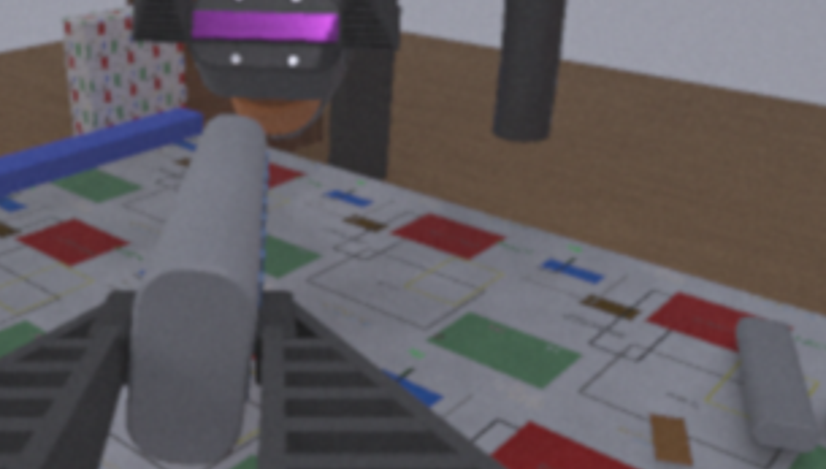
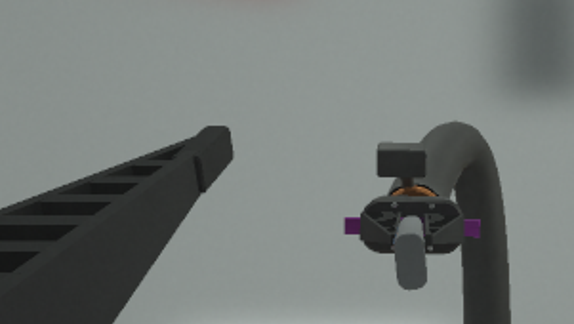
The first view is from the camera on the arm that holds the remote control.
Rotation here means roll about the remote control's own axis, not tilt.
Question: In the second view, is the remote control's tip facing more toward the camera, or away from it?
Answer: Toward

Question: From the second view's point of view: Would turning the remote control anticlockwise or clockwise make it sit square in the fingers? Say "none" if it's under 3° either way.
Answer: Clockwise
